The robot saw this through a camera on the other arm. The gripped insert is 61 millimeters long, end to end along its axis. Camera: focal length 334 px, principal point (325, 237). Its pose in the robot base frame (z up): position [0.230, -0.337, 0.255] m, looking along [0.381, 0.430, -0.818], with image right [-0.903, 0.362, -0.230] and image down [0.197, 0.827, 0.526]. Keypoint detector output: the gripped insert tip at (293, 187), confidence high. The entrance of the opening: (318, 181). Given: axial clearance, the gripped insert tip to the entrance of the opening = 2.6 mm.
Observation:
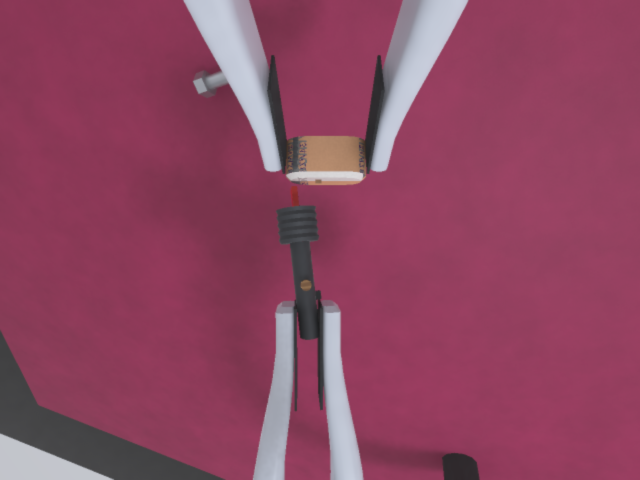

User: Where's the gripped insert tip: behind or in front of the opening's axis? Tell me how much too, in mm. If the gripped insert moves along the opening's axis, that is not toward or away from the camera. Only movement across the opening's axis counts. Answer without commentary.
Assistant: behind, 0.8 mm

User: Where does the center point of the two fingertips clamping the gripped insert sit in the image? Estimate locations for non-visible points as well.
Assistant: (307, 303)

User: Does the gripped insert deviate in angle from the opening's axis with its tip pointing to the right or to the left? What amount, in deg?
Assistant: left, 7°

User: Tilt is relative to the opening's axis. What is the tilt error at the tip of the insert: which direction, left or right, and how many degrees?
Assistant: Left, 7°

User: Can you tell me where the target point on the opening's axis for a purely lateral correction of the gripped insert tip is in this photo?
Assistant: (318, 187)

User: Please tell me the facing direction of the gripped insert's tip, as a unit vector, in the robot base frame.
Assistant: [-0.08, -0.84, -0.53]

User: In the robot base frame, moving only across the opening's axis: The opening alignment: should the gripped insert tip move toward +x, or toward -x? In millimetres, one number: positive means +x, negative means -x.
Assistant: -9.4

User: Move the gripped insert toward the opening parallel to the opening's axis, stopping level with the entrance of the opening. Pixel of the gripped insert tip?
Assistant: (293, 181)

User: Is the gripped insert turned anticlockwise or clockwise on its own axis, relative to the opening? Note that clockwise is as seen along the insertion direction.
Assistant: clockwise

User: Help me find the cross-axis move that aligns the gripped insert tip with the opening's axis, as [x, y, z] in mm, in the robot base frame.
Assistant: [-9.4, 3.7, -2.2]

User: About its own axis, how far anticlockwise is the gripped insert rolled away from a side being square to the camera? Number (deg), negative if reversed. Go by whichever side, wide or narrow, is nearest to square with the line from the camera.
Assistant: -5

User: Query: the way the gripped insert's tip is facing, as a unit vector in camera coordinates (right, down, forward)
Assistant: [-0.11, -0.99, 0.05]

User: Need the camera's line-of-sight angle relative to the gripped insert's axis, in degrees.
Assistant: 78°

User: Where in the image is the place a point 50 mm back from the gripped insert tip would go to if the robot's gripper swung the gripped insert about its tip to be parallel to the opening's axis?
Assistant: (292, 309)

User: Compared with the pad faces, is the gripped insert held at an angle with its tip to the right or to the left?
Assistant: left

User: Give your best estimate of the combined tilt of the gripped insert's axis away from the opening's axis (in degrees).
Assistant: 7°
